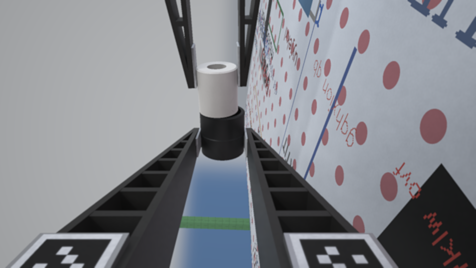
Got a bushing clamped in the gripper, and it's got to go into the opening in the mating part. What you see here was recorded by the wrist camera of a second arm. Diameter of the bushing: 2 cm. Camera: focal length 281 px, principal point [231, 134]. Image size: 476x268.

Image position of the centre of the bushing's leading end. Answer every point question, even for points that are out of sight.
[218, 109]
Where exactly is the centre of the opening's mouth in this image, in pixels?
[222, 110]
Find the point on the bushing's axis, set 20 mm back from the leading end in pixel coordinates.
[216, 71]
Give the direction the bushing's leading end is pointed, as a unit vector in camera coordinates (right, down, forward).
[0.02, 0.87, 0.48]
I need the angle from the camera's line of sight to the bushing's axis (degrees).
66 degrees
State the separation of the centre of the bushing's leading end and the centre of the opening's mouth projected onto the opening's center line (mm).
2 mm
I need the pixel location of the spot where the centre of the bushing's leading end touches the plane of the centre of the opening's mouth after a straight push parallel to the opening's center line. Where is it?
[218, 113]
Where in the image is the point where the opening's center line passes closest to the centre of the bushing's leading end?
[222, 107]
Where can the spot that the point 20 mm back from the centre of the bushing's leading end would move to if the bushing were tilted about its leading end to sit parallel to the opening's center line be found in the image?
[218, 70]
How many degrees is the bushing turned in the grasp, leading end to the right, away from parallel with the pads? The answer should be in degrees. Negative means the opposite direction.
0
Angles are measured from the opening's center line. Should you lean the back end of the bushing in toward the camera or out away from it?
away
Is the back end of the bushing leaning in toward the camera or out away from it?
toward
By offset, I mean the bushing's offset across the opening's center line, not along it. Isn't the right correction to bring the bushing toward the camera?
No
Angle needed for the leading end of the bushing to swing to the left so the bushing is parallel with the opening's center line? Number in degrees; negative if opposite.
2
